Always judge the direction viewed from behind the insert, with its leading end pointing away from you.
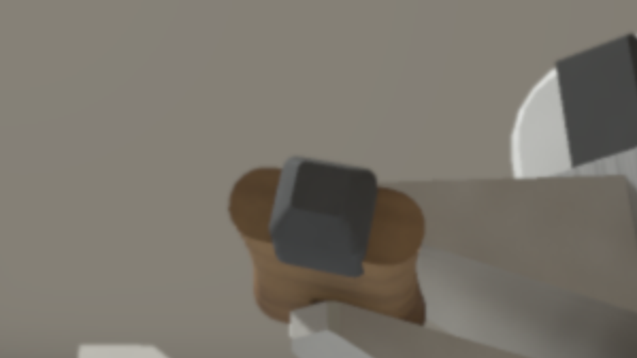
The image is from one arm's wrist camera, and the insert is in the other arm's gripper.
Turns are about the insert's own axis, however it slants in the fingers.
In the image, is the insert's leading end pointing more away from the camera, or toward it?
toward
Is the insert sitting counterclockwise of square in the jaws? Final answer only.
yes
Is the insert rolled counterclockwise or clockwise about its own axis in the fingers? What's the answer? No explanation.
counterclockwise
